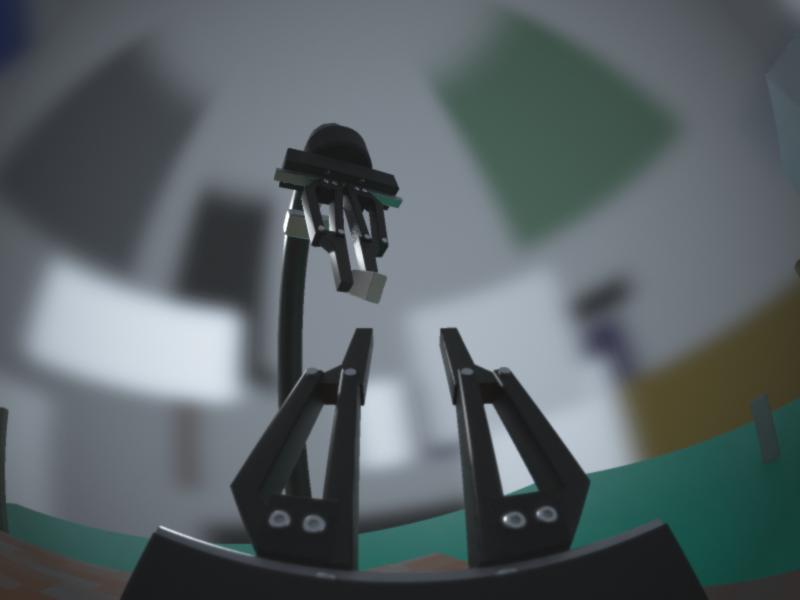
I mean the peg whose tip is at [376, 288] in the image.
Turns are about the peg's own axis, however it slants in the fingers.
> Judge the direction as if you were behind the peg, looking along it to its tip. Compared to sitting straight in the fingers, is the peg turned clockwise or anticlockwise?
anticlockwise

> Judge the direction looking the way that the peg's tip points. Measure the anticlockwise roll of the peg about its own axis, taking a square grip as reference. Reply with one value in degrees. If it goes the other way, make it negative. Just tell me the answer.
10

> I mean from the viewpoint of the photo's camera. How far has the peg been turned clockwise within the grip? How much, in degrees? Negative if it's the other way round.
10
